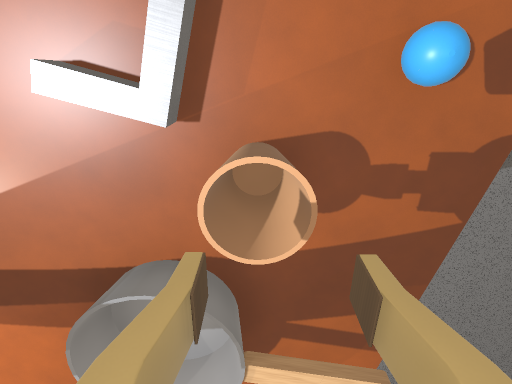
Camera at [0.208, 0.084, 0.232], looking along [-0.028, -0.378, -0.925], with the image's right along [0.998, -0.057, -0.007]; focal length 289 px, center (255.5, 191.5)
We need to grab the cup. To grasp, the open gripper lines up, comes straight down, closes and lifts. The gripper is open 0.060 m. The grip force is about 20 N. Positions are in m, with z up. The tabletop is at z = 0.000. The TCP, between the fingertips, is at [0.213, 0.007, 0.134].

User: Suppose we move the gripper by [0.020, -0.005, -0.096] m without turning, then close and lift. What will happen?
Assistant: It's held firmly, and lifts cleanly.
